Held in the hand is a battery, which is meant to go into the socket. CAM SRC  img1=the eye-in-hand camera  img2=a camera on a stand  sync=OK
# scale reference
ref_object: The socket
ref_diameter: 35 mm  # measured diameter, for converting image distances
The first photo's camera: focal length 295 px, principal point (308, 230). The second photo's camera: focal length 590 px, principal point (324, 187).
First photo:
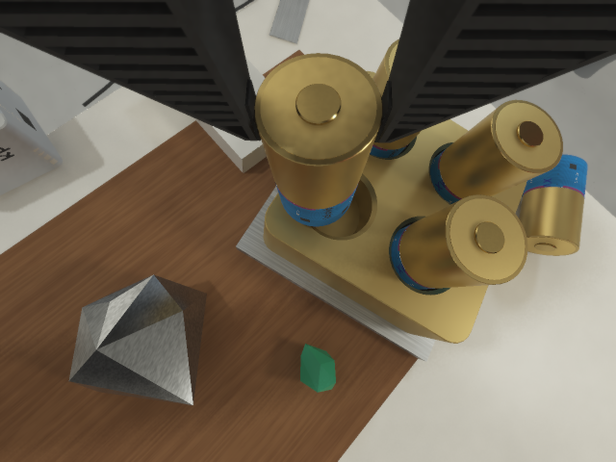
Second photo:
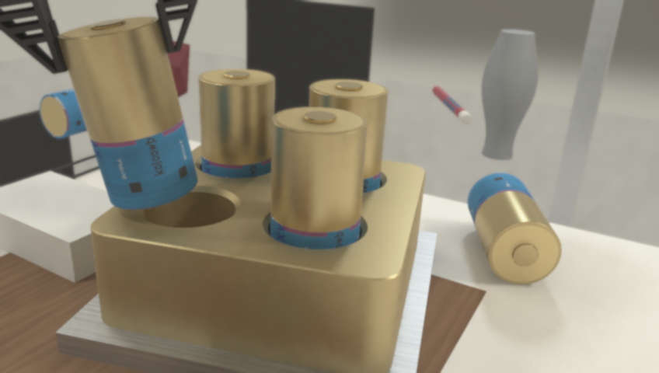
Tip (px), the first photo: (316, 191)
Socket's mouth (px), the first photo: (339, 200)
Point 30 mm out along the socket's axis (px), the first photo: (359, 175)
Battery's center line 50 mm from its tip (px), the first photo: (317, 130)
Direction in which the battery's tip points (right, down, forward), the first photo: [0.02, 0.23, 0.97]
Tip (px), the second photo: (154, 189)
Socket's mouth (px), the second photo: (190, 205)
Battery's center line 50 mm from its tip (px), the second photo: (117, 58)
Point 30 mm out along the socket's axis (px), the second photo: (186, 130)
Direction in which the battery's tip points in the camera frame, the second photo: [0.13, 0.89, 0.43]
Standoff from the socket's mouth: 7 mm
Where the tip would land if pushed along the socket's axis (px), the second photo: (156, 206)
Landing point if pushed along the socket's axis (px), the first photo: (313, 196)

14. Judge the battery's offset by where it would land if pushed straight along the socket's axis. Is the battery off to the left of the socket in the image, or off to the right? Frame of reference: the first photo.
It's off to the left.

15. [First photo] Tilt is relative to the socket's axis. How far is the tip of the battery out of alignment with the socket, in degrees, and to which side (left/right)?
10 degrees, right

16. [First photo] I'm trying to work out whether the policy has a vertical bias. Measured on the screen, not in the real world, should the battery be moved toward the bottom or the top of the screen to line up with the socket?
Bottom

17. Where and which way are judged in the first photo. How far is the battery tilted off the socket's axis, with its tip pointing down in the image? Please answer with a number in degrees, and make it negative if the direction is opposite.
0
